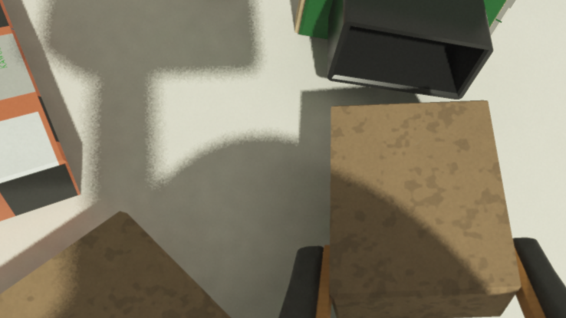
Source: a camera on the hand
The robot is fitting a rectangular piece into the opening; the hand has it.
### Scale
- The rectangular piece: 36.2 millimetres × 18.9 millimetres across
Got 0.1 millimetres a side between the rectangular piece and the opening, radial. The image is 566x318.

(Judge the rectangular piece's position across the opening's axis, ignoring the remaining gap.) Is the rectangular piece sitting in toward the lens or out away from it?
in
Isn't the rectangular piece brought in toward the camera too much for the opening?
Yes
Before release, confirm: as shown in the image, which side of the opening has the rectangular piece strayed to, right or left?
Left
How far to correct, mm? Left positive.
-1 mm
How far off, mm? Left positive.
1 mm
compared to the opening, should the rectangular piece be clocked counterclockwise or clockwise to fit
clockwise
